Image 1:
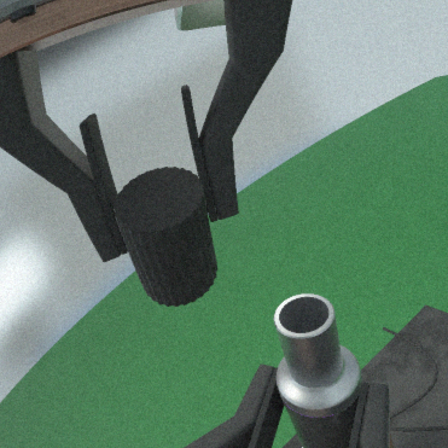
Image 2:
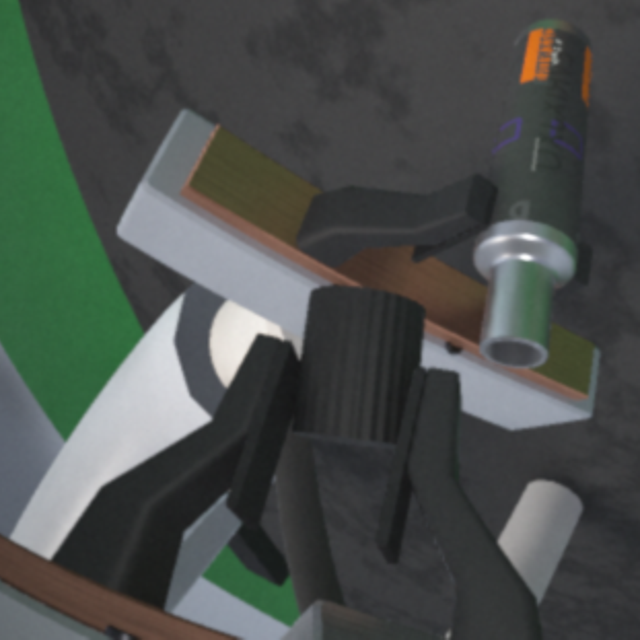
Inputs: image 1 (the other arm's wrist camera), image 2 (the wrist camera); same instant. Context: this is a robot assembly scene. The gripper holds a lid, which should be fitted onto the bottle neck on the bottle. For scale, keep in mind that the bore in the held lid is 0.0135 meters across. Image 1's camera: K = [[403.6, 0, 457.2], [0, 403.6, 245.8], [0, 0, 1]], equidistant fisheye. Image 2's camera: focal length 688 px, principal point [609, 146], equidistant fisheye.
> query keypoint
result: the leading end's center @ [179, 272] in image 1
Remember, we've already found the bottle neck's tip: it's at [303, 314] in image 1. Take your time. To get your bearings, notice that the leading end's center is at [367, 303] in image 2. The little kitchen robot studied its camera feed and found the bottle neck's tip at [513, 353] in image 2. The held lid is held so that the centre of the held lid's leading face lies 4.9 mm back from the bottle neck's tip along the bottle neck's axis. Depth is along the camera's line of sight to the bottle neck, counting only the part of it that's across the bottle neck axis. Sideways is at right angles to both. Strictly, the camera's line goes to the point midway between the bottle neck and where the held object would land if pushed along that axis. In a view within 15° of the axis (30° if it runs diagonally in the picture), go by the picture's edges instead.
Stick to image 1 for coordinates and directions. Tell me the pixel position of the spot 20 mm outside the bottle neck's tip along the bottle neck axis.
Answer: [288, 231]
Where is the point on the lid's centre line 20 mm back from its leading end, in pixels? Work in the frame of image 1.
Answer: [159, 204]
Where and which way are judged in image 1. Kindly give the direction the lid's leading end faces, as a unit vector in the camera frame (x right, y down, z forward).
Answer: [-0.29, 0.68, 0.67]
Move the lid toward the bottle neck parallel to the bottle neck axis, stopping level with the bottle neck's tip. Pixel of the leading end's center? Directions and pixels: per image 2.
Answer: [374, 277]
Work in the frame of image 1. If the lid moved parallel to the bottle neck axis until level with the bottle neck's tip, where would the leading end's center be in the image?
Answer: [185, 288]
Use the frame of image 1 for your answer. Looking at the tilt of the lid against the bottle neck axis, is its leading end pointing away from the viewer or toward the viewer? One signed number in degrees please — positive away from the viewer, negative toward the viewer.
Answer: 14.2
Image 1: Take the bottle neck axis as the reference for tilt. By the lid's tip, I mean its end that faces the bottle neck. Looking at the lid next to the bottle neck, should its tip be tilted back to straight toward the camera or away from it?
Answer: Its tip should be tilted back toward the camera.
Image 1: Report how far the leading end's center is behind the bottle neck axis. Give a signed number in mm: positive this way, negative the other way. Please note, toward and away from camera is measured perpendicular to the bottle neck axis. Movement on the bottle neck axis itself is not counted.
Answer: 20.6
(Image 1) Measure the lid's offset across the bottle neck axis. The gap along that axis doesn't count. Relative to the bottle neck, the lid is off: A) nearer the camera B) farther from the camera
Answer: B
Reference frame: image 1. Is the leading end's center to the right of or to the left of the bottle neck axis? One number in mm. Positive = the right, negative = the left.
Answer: -23.6
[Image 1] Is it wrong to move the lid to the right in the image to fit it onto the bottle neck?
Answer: No
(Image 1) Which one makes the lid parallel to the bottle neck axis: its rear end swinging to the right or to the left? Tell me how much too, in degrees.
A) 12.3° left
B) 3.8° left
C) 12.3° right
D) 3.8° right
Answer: B
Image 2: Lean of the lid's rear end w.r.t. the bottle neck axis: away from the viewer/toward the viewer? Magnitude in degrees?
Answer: Away, 13.6°
